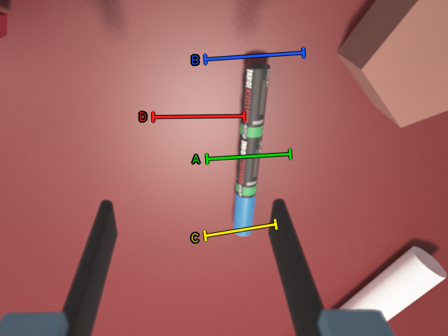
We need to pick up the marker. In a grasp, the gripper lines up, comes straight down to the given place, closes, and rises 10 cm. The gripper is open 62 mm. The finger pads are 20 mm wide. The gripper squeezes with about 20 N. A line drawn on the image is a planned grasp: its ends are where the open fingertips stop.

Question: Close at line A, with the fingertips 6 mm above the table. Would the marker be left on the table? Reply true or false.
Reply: false
